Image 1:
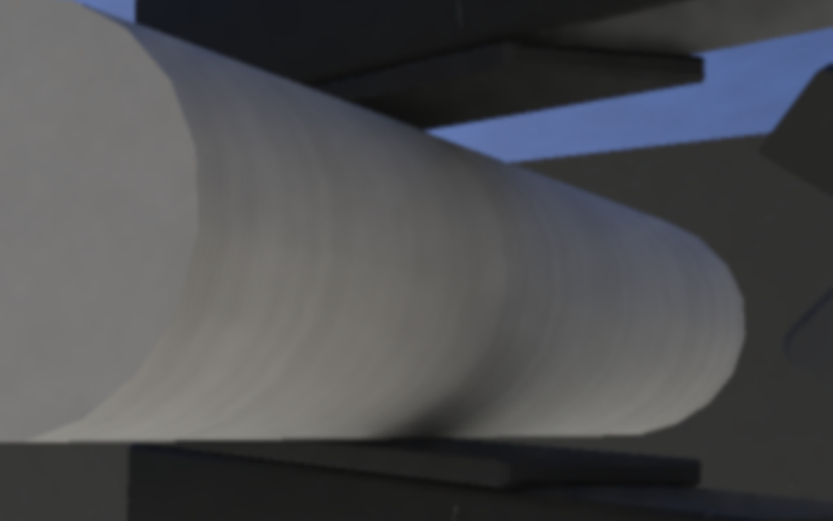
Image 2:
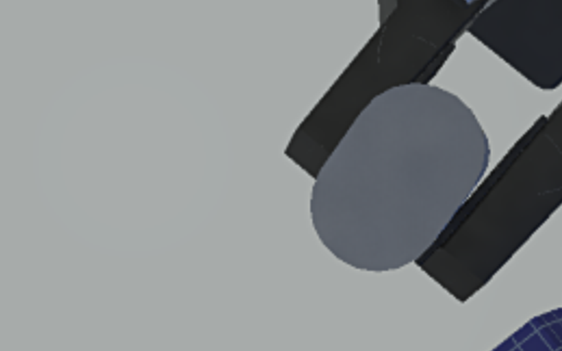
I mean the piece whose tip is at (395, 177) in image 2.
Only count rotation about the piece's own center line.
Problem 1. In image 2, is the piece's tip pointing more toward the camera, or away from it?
toward
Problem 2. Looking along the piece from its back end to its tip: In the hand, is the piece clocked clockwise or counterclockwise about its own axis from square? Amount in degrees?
clockwise, 5°
